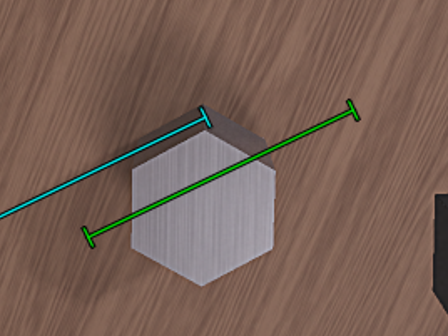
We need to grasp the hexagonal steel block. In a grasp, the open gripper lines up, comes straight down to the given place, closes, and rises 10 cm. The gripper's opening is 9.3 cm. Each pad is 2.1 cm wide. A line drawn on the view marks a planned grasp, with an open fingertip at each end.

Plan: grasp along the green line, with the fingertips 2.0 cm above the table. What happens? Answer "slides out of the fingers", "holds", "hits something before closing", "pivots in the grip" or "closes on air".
holds
